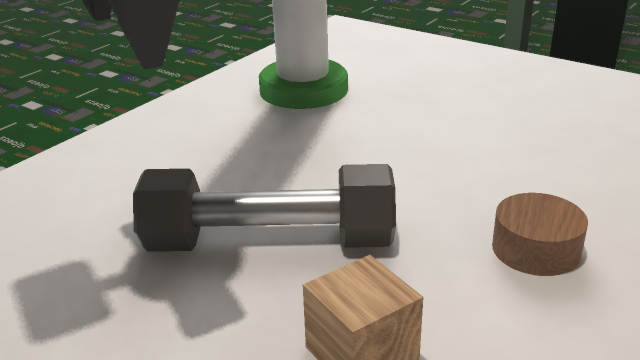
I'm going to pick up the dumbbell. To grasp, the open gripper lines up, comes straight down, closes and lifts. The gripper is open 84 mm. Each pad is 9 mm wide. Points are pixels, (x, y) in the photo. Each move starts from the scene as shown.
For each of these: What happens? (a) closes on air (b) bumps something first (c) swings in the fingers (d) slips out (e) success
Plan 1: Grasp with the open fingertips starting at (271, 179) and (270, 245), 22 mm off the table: e
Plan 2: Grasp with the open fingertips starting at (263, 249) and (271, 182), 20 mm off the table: e
